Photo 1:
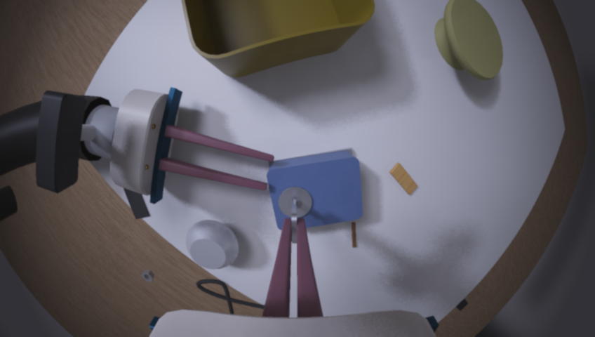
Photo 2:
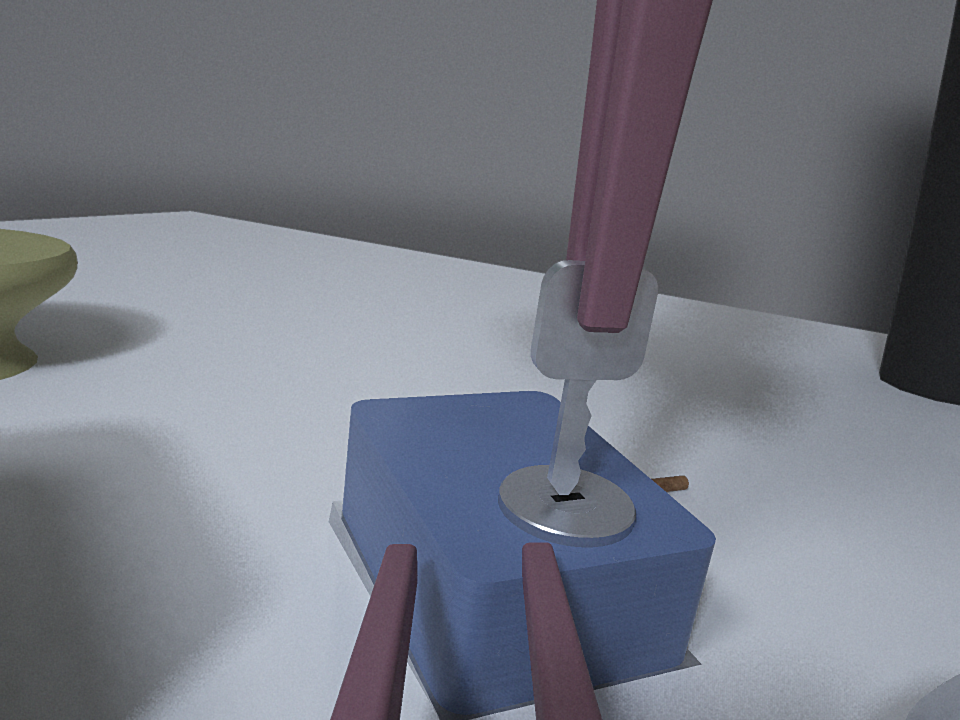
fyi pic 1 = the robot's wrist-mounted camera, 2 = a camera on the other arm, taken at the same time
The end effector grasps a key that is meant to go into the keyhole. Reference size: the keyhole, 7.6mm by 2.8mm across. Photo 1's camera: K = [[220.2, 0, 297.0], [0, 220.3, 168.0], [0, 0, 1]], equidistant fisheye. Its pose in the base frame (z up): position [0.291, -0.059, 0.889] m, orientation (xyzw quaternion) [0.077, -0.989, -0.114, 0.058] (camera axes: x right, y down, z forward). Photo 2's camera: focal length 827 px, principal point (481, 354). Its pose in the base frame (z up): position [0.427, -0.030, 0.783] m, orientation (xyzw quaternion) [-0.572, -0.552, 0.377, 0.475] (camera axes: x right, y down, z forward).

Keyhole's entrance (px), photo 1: (295, 203)
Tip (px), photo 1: (294, 201)
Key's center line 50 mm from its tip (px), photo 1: (294, 230)
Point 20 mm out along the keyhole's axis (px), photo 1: (294, 212)
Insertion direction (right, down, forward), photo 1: [-0.01, -0.25, 0.97]
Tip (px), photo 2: (562, 492)
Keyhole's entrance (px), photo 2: (567, 497)
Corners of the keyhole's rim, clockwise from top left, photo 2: (549, 495), (579, 492), (585, 498), (556, 502)
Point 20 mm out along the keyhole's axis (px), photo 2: (583, 415)
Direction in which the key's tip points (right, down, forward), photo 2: [-0.13, 0.93, 0.34]
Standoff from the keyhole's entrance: 1.5 mm
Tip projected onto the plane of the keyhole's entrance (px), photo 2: (560, 498)
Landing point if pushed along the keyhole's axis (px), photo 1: (294, 201)
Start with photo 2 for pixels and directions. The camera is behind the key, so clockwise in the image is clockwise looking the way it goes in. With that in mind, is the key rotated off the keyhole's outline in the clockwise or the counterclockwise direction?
It's rotated off in the clockwise direction.
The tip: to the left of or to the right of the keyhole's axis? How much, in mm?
Left, 1.5 mm
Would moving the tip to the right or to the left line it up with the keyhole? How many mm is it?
Right, 1.5 mm
